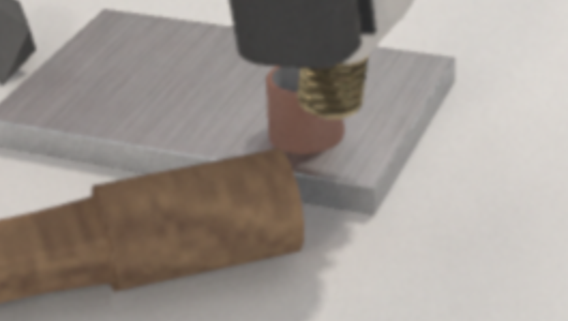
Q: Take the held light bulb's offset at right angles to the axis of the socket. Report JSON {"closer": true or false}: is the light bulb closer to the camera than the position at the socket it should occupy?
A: {"closer": true}
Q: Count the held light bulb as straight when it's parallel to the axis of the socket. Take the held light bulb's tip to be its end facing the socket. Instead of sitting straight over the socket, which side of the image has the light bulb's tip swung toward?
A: Left
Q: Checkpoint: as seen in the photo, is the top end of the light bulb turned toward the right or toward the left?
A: right
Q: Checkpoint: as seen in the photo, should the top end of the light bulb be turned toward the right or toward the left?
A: left
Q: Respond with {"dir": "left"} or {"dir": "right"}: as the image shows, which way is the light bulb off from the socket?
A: {"dir": "right"}
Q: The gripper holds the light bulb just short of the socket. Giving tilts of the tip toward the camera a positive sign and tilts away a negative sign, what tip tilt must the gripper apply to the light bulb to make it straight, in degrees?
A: +4.3°
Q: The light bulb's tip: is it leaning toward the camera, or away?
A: away
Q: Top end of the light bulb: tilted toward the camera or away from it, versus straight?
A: Toward
